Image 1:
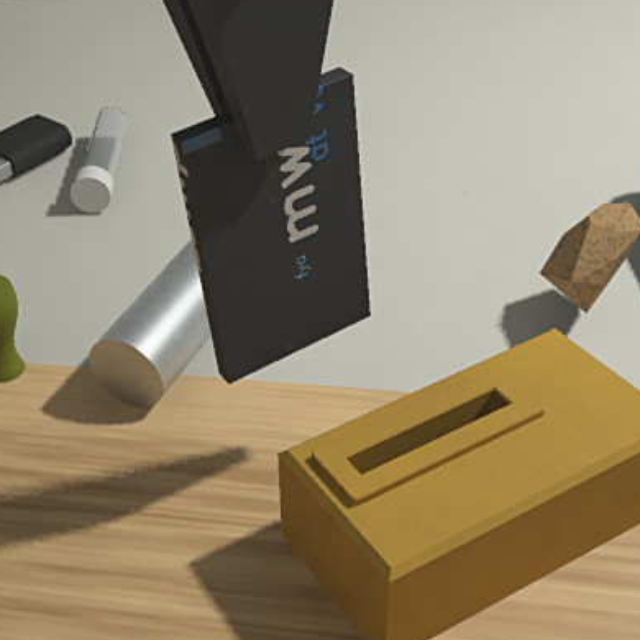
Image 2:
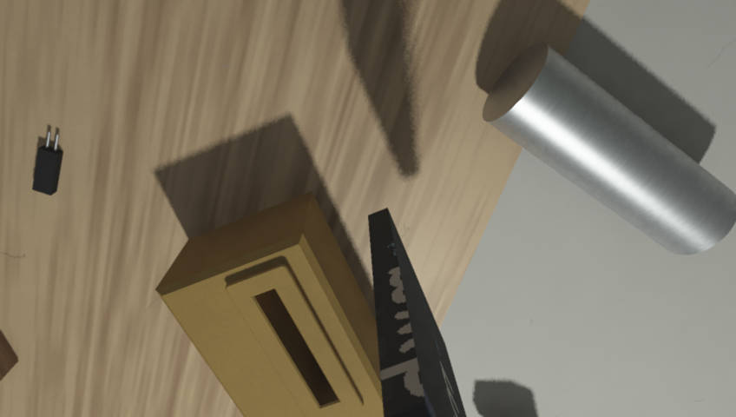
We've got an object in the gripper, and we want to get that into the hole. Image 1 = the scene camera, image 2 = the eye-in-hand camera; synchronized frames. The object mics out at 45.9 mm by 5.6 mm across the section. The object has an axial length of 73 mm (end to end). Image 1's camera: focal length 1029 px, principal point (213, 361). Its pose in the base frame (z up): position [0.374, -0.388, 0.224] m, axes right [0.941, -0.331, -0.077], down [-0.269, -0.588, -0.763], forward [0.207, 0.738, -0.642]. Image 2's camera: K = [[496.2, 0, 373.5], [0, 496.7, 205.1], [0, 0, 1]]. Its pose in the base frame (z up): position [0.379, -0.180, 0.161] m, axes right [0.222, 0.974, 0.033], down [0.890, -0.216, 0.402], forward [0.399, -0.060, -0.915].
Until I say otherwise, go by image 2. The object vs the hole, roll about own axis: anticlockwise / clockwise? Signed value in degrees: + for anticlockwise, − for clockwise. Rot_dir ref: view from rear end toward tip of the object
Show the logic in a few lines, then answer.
Across its tip, its midline runs from (399, 286) to (417, 278)
Matched to the hole, that would run from (399, 286) to (417, 278)
So it's rolled about 0°
Final answer: 0
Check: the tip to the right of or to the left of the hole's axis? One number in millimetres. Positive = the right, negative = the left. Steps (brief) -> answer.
Tip at (408, 282), hole at (298, 351)
Gap along the axis ≈ 6.3 mm
Pushed straight in, it lands at (406, 270)
Its miss has a component of 106.2 px to the right
Scale that way ≈ 3.33 px/mm
Offset = 106.2 / 3.33 = 31.9 mm
Final answer: +31.9
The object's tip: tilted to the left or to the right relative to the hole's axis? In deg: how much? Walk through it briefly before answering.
Tip at (408, 282)
30 mm back along its center line: (422, 347)
If it were straight, that would be at (421, 355)
The difference has a component of 0.5 px to the right
At about 4.47 px/mm, that's 0.5 / 4.47 = 0.1 mm
Its rear end leans asin(0.1 / 30) = 0° that way
Final answer: 0°
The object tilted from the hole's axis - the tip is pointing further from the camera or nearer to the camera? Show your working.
If it were straight, the object would be seen about 33° from end-on
It's seen about 29° from end-on
Its rear end leans 33 - 29 = 4° nearer to the camera, so its tip points further from the camera
Final answer: further
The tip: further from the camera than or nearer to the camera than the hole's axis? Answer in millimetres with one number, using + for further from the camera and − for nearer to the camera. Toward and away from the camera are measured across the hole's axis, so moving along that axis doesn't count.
-29.8
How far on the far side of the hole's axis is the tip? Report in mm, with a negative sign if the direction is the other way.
-29.8
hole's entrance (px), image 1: (429, 429)
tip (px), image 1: (296, 344)
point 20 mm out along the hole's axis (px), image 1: (434, 370)
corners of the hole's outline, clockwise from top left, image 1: (345, 456), (493, 388), (510, 402), (361, 473)
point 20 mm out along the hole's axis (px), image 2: (290, 400)
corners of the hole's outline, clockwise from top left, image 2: (253, 297), (274, 289), (338, 401), (320, 407)
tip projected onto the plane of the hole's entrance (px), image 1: (296, 362)
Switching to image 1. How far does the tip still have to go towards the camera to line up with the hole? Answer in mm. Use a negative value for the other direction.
+25.3
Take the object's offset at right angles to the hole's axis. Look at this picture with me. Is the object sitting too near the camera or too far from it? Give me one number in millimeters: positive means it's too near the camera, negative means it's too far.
-25.3 mm
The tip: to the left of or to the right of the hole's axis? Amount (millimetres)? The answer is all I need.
left, 35.6 mm
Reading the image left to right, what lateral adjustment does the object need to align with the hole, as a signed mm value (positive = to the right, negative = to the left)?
+35.6 mm
